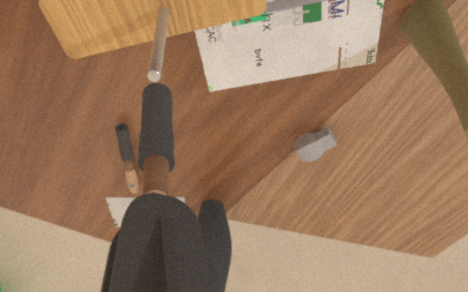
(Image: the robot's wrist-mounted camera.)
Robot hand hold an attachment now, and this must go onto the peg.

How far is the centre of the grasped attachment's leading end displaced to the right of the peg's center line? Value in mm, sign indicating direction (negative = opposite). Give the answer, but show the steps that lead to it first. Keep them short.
Leading end at (157, 95), peg at (153, 76)
Gap along the axis ≈ 10.3 mm
Pushed straight on, it lands at (159, 79)
Its miss has a component of 6.1 px right
Scale that way ≈ 2.58 px/mm
Offset = 6.1 / 2.58 = 2.4 mm
Answer: +2.4
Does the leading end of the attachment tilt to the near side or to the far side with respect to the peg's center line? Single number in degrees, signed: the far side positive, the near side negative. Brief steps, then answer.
If it were straight, the attachment would be seen about 37° from end-on
It's seen about 37° from end-on
Its back end leans 37 - 37 = 0°
Answer: 0
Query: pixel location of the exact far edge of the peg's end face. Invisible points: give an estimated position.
(153, 82)
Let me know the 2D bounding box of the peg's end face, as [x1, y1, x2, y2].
[147, 70, 160, 82]
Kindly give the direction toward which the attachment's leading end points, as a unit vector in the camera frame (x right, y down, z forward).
[-0.06, -0.84, 0.55]
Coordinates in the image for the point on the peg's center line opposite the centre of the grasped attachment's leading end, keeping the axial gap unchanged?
(151, 92)
